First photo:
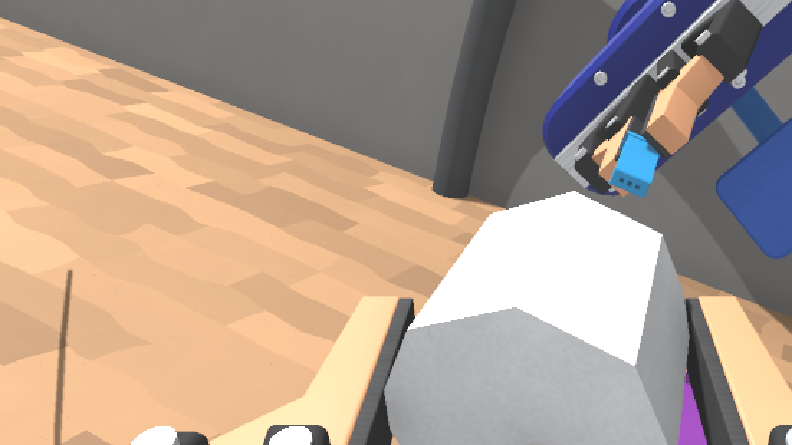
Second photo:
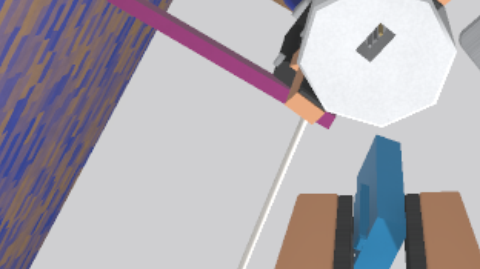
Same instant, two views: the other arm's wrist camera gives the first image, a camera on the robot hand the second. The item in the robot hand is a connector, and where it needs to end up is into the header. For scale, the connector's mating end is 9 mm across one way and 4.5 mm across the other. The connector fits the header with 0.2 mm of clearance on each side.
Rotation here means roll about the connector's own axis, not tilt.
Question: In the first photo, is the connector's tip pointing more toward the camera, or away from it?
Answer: toward

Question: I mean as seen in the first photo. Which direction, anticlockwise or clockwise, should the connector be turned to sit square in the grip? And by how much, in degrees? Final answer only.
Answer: clockwise, 22 degrees
